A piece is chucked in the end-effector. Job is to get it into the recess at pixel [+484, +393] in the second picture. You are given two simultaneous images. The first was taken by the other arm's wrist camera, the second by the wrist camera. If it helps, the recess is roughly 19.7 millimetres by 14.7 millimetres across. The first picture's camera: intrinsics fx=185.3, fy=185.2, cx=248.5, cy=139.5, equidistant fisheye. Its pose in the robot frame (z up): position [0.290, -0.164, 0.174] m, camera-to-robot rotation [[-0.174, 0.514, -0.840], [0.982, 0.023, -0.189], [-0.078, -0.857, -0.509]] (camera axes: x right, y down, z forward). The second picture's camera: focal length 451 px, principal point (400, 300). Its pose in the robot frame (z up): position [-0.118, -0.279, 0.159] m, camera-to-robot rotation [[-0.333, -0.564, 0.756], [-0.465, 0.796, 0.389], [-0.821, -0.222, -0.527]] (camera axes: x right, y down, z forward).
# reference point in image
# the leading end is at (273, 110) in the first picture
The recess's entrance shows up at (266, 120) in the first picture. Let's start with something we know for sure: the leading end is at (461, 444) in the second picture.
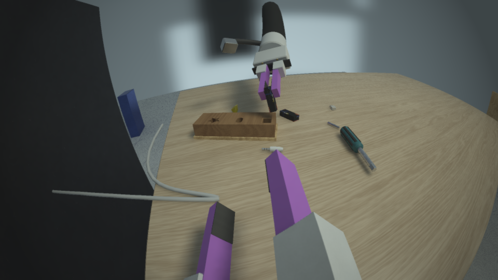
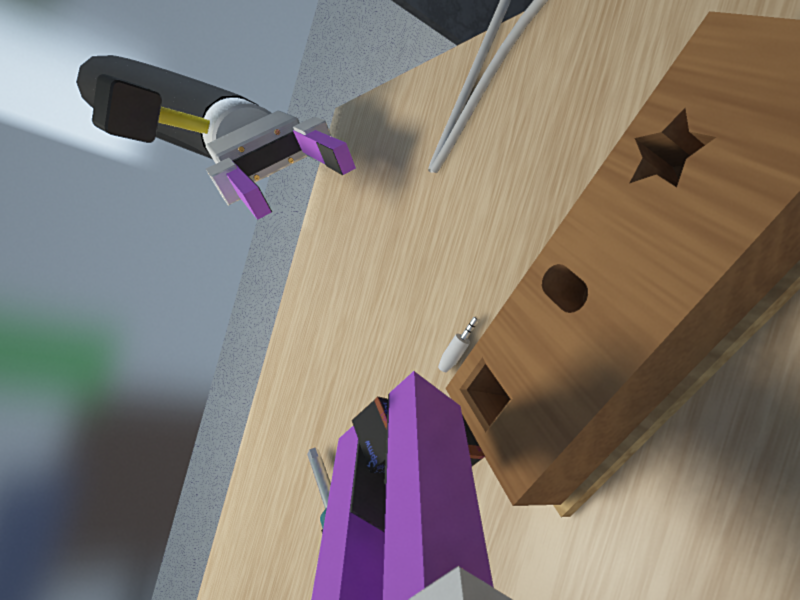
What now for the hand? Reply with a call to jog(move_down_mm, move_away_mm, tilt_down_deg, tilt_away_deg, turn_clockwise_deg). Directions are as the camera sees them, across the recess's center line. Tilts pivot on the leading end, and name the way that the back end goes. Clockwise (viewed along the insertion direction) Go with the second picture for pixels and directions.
jog(-19.3, 2.7, 3, 15, -7)
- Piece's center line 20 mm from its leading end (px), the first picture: (271, 100)
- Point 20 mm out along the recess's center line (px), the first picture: (266, 110)
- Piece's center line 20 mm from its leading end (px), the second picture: (428, 440)
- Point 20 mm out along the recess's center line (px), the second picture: (444, 387)
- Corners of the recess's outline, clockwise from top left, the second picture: (482, 362), (507, 398), (486, 426), (463, 389)
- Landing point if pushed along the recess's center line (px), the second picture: (485, 446)
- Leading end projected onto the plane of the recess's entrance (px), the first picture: (273, 116)
